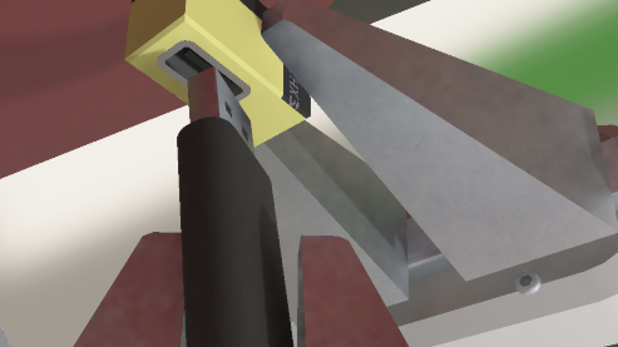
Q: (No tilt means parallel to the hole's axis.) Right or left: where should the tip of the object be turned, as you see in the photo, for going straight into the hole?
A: right
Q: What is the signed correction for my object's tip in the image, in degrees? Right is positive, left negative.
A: 5°
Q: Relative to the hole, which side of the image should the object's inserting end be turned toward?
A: Right
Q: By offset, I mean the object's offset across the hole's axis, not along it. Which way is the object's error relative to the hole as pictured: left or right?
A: Right
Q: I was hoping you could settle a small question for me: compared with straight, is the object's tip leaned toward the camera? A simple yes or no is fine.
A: No
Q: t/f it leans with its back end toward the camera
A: true
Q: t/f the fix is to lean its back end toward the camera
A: false
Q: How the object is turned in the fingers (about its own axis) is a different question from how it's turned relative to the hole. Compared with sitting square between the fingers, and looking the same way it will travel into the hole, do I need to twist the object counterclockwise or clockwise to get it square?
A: clockwise
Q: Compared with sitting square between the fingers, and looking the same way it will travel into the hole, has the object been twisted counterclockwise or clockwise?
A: counterclockwise
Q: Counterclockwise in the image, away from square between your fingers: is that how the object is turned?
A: Yes
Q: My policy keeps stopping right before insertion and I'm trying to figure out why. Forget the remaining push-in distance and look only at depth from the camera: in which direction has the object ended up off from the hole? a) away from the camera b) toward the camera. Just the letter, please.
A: b
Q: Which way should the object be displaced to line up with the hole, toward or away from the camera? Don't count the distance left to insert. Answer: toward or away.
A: away
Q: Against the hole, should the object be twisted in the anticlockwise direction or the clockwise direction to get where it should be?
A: anticlockwise
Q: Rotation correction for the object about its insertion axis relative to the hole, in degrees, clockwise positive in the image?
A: -17
